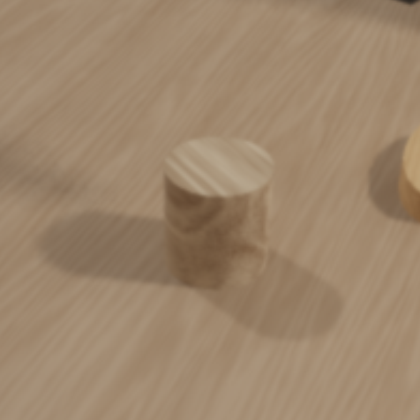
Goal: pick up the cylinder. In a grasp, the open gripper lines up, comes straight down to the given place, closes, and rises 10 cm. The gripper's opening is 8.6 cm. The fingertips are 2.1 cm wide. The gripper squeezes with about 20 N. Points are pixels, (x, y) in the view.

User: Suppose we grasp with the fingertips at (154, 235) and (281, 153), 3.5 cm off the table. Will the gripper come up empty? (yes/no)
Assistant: no
